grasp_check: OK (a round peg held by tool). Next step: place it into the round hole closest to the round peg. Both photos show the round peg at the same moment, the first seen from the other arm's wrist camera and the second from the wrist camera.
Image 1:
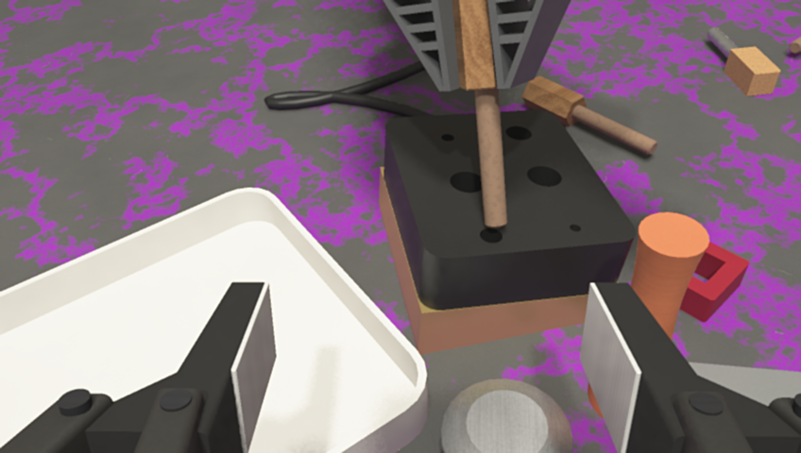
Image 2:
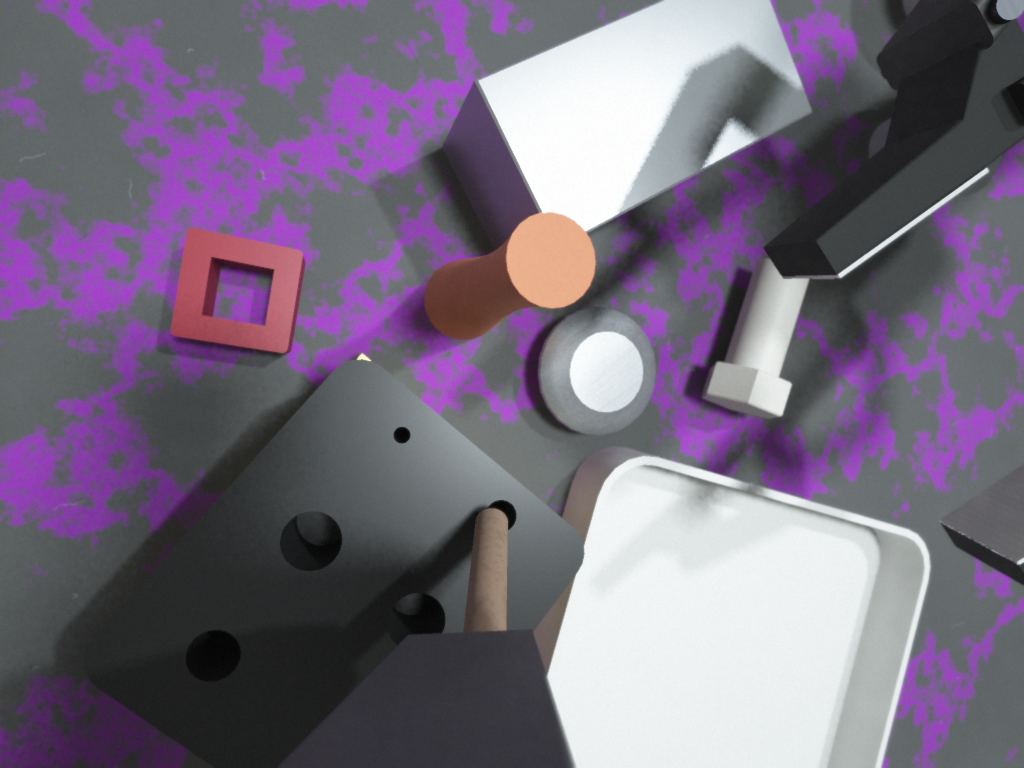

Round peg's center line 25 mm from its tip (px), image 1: (490, 150)
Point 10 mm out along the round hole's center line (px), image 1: (495, 212)
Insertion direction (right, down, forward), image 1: [-0.04, 0.75, 0.66]
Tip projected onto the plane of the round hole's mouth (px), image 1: (494, 231)
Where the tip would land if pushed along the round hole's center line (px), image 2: (489, 517)
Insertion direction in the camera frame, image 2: [-0.20, 0.04, 0.98]
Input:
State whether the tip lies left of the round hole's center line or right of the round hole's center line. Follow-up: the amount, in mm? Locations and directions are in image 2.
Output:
2.6 mm left
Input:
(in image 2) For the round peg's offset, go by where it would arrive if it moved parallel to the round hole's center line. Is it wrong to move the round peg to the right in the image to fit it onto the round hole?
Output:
No
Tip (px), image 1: (496, 225)
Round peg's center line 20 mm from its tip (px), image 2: (488, 579)
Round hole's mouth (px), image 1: (491, 235)
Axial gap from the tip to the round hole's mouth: 2.8 mm
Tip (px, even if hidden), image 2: (491, 520)
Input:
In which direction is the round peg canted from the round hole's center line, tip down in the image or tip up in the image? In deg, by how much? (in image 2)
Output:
21° up
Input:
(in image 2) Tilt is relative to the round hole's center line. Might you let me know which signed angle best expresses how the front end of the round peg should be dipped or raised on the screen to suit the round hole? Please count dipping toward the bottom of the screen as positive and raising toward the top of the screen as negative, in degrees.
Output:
+21°
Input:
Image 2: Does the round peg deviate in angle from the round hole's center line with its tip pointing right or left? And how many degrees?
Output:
11° right
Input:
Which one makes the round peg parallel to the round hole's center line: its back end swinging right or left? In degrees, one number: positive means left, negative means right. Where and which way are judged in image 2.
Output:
-11
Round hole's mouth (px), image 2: (500, 516)
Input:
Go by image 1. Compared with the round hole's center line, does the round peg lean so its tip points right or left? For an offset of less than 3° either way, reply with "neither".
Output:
Right
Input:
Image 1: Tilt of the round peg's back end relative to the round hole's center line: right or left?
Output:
Left
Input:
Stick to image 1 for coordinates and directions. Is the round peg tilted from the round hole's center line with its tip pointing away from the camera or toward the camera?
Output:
Toward
